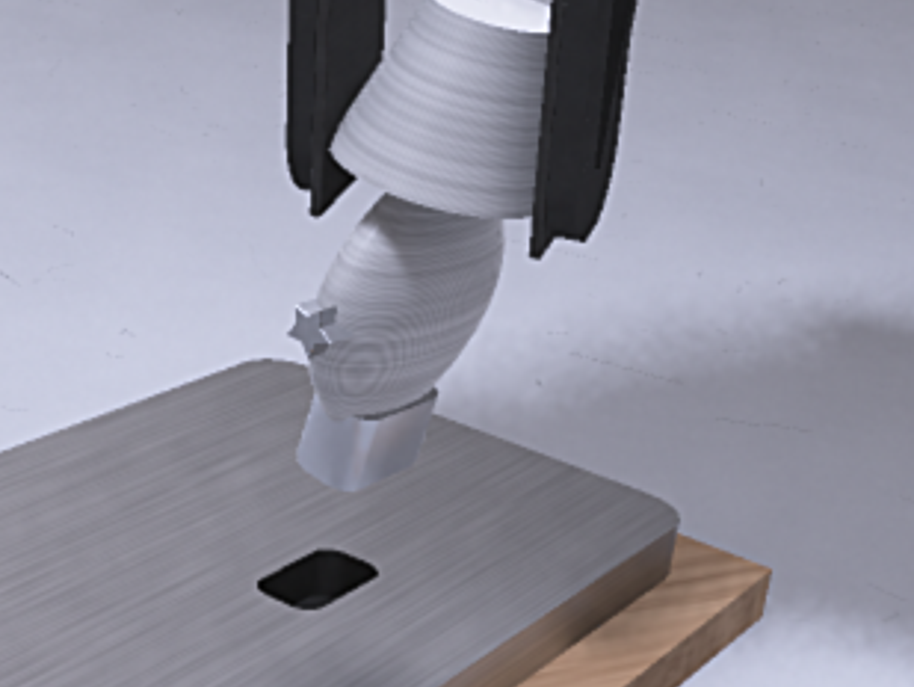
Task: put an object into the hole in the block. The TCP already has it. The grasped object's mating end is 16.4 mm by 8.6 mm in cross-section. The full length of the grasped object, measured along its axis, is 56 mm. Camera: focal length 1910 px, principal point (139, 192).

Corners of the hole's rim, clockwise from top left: (246, 586), (326, 544), (387, 571), (309, 615)
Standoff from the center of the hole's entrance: 16.1 mm
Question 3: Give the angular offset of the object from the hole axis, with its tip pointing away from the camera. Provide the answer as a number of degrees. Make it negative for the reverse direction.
+5
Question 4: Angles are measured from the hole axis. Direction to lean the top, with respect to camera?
Away from the camera.
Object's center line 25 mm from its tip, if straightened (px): (386, 256)
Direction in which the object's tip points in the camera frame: [-0.23, 0.90, 0.37]
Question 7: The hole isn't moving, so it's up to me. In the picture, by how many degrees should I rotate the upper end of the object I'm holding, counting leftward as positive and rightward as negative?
8°
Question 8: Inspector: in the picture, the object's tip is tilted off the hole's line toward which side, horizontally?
Left
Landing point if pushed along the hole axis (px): (337, 586)
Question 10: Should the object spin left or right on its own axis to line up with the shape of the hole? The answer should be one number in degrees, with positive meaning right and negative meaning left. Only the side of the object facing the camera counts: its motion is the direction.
+2
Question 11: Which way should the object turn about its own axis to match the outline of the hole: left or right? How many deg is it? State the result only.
2° right
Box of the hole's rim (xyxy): [246, 544, 387, 615]
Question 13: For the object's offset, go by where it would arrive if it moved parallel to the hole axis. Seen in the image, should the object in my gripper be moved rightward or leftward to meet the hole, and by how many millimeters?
Leftward, 2.4 mm
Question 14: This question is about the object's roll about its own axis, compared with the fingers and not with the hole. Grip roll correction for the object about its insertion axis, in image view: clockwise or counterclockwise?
counterclockwise
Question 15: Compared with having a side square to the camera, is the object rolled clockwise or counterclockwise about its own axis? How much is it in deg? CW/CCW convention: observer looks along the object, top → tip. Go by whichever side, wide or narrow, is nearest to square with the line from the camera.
28° clockwise
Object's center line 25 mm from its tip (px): (416, 269)
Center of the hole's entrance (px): (318, 578)
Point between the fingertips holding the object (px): (448, 206)
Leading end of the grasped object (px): (356, 461)
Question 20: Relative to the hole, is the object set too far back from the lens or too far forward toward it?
Too far forward toward the lens, 1.2 mm.
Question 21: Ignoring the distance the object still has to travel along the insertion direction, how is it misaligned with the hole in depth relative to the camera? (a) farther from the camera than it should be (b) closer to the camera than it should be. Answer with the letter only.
b
